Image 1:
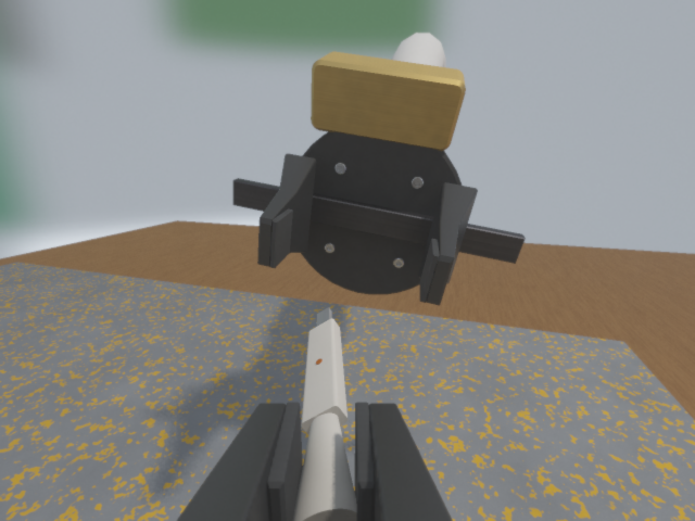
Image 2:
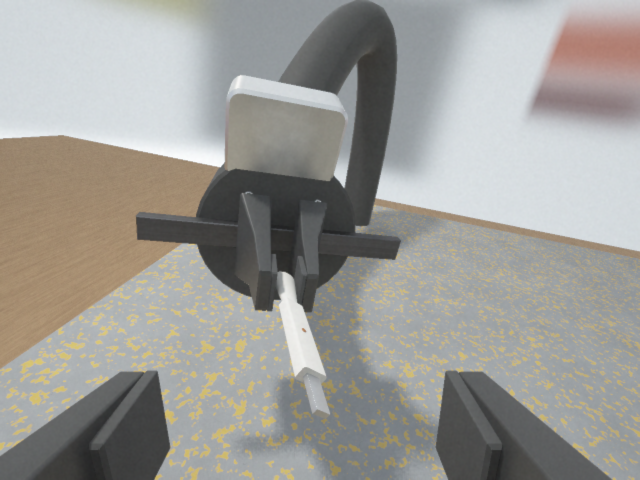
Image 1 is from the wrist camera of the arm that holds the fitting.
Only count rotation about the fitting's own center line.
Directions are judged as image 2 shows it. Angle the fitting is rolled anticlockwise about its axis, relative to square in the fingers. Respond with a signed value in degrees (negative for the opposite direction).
-31

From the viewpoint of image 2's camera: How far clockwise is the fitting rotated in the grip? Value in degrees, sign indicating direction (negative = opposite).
31
